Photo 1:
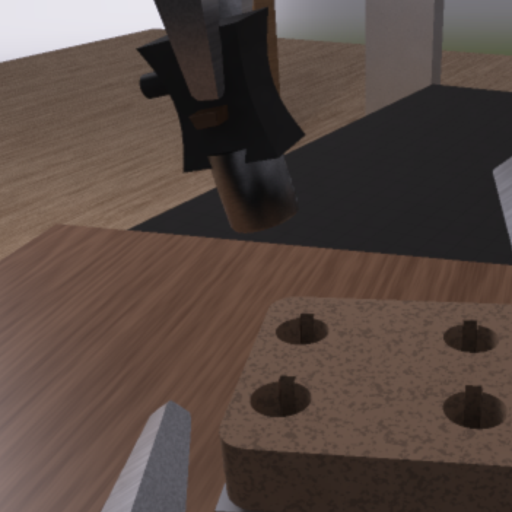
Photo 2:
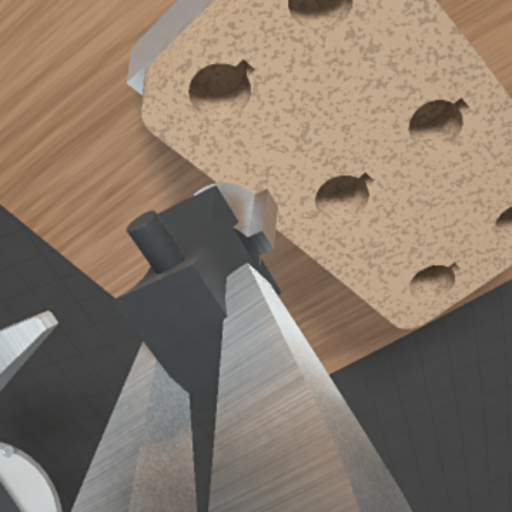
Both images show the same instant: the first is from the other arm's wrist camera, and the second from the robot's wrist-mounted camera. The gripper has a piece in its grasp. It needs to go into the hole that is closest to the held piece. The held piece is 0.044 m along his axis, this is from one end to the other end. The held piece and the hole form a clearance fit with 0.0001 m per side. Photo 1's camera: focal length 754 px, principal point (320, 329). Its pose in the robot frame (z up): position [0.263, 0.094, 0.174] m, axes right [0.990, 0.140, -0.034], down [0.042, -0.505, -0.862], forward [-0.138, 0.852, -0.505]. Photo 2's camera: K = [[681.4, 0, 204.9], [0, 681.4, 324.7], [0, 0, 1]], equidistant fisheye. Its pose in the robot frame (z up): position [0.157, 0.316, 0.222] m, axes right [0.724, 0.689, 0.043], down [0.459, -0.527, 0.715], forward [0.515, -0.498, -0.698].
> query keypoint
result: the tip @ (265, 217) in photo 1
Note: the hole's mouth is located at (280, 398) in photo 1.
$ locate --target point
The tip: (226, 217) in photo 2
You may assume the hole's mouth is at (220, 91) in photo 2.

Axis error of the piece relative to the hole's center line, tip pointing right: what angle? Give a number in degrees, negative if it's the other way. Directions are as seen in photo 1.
+14

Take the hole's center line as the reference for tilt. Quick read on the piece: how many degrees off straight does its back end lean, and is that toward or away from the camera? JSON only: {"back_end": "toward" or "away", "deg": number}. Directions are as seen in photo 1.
{"back_end": "away", "deg": 3}

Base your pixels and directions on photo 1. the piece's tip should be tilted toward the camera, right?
no

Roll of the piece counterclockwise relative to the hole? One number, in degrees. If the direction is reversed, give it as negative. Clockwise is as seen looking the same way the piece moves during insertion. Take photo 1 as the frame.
-15

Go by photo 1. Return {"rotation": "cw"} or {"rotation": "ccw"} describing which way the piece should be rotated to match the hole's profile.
{"rotation": "ccw"}

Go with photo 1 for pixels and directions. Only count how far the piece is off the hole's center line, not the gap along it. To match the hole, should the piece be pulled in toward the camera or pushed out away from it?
Pushed out

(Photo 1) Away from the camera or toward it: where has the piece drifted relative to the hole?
Toward it
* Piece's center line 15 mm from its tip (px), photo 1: (245, 158)
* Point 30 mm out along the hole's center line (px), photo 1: (273, 304)
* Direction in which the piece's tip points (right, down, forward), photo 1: [0.27, 0.84, 0.46]
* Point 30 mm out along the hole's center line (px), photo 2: (227, 145)
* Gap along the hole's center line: 55.5 mm
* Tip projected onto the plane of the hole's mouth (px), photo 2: (212, 99)
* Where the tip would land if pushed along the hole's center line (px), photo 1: (279, 405)

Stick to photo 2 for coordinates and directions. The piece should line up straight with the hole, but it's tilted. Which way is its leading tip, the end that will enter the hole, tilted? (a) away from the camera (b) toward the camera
a
